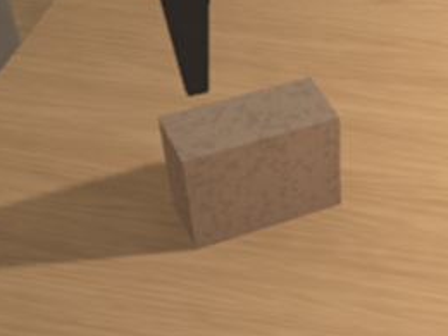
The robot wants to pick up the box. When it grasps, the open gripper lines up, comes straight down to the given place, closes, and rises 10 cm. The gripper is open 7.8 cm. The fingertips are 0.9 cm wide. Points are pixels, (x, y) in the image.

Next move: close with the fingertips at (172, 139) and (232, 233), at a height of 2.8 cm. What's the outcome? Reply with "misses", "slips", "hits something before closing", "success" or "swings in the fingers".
success
